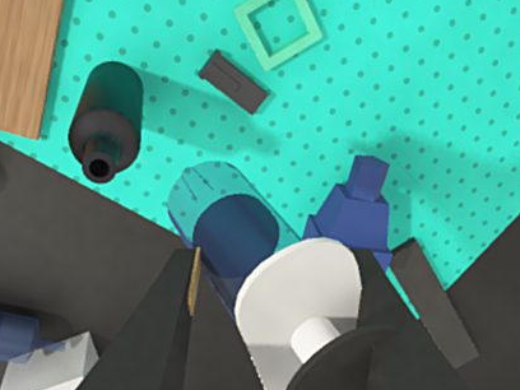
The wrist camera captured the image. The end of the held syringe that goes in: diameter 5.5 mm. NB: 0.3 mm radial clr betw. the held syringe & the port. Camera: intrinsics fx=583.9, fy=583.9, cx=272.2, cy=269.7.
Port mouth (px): (99, 168)
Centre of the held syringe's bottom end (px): (188, 173)
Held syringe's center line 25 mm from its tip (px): (222, 217)
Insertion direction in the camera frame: [-0.17, -0.53, 0.83]
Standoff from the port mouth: 12 mm
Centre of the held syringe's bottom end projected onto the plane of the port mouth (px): (186, 157)
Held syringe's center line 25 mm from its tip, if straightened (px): (193, 213)
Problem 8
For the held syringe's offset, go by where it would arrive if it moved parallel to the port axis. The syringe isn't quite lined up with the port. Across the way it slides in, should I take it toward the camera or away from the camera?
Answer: away
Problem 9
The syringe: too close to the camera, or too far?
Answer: Too close
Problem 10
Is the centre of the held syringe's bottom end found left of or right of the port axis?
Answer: Right
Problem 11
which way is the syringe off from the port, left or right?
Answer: right
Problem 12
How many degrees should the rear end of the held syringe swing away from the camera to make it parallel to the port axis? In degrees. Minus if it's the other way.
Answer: -3
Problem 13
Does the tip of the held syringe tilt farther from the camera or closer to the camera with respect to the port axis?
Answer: Closer
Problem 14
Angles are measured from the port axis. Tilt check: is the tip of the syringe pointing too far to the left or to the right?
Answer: left
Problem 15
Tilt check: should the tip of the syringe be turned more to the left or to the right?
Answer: right
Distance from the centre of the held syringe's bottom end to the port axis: 26 mm
